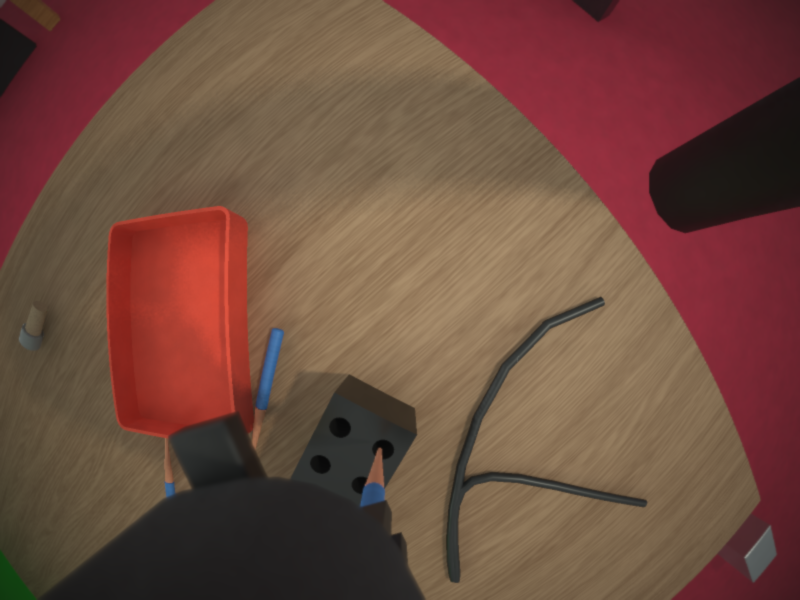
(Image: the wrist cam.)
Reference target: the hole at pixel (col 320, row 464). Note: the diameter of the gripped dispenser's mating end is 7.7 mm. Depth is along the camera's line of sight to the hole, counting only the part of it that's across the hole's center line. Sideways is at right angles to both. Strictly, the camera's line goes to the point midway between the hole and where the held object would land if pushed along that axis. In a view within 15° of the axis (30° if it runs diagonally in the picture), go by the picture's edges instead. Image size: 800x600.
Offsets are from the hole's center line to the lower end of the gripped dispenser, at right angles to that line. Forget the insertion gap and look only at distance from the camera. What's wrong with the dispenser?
Too close to the camera.
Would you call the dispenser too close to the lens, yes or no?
Yes
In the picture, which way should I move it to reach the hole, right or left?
left
